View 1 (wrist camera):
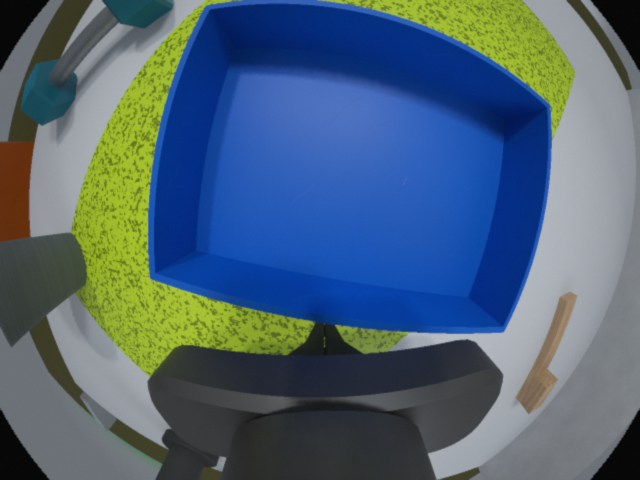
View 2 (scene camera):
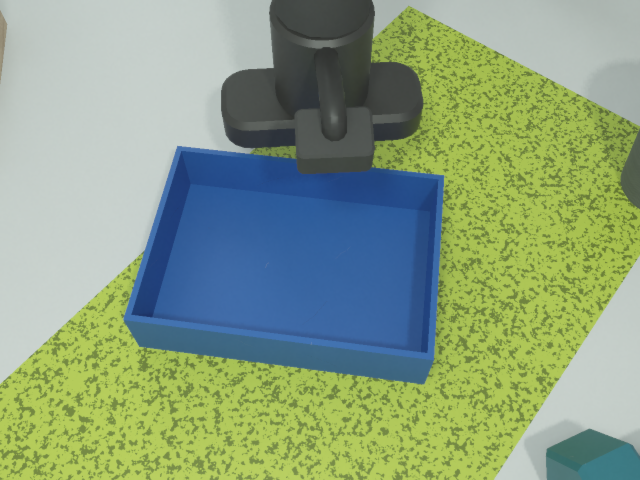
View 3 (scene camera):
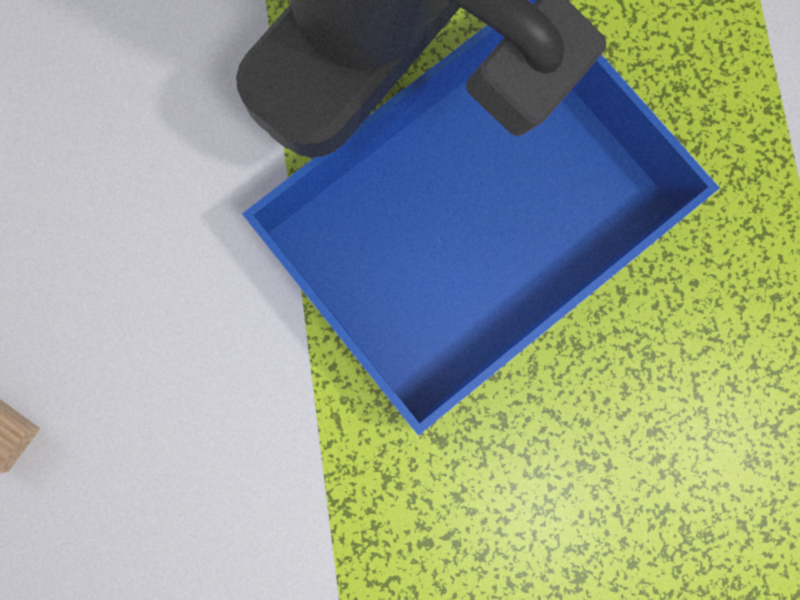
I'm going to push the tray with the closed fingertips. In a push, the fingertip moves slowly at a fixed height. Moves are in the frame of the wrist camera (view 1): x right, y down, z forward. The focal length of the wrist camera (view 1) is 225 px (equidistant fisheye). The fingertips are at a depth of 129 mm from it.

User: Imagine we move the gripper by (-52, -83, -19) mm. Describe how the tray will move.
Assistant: It slides, and turns clockwise by about 30° (seen from above).
